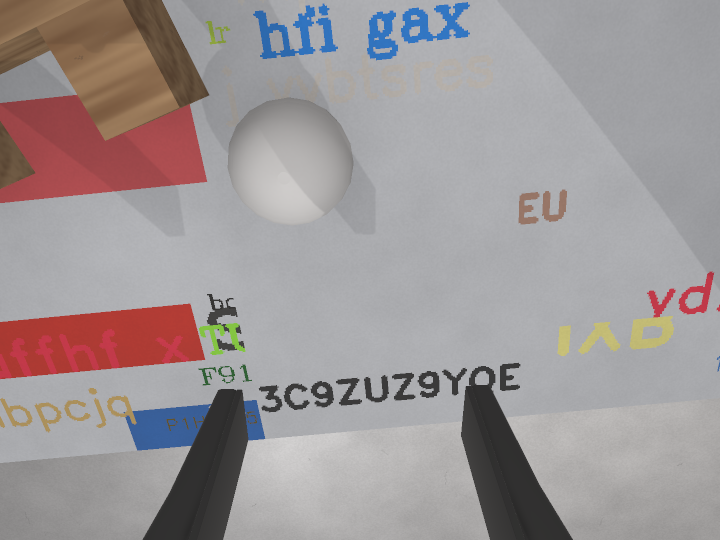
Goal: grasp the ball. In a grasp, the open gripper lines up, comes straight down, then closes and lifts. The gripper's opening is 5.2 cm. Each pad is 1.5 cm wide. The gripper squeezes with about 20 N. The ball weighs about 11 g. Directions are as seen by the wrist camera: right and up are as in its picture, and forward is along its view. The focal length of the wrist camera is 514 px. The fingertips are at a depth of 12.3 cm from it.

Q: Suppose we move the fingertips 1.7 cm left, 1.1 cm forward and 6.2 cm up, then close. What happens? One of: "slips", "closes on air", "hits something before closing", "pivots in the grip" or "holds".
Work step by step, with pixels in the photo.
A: Open fingertips: (190, 165) and (390, 163)
Their height above the table: 1.9 cm
Way in: clear.
The fingers overlap it by 1.4 cm from their tips.
Width at the pads: 3.2 cm
Once gripped, the pads press on it about 10° from head-on.
Weight: about 11 g
Center of mass: (291, 162), 0.0 cm horizontally from the middle of where it's gripped
The pads can hold that.
Answer: holds

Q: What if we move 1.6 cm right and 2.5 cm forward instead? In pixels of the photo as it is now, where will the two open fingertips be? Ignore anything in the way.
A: (320, 390) and (500, 387)

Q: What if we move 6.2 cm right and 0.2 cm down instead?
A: (503, 424) and (719, 420)

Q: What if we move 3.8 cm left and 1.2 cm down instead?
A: (86, 466) and (304, 462)

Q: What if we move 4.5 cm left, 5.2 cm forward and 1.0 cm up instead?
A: (148, 343) and (301, 340)

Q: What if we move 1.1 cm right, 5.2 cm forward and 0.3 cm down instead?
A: (313, 380) and (465, 377)
